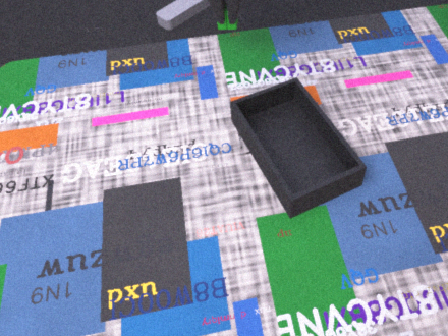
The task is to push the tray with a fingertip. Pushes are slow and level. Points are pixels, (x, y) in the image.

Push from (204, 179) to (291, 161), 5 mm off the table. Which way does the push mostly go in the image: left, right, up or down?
right

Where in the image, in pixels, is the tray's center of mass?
(293, 145)

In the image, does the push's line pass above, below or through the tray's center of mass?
Below it

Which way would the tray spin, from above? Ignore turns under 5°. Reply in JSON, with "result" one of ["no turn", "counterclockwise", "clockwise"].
{"result": "counterclockwise"}
